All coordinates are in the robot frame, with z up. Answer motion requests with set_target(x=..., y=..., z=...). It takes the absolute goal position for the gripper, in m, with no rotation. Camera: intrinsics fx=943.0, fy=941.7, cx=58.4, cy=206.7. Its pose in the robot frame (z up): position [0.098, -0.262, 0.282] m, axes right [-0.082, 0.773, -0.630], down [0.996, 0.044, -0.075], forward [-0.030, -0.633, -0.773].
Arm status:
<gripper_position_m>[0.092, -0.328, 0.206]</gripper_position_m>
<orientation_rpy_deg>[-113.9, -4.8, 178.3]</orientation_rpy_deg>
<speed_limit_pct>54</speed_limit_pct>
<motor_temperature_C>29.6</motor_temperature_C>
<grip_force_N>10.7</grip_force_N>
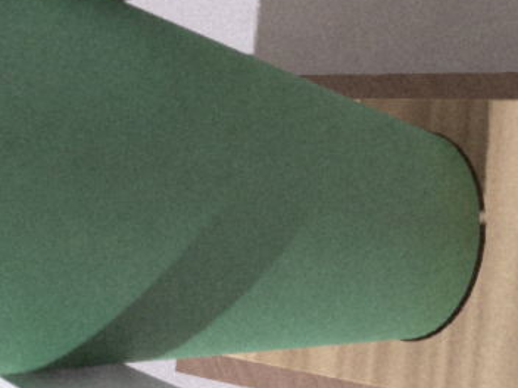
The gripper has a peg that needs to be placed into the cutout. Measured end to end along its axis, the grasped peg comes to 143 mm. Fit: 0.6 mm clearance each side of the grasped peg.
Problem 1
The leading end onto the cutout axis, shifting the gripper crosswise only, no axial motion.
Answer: set_target(x=0.092, y=-0.328, z=0.206)
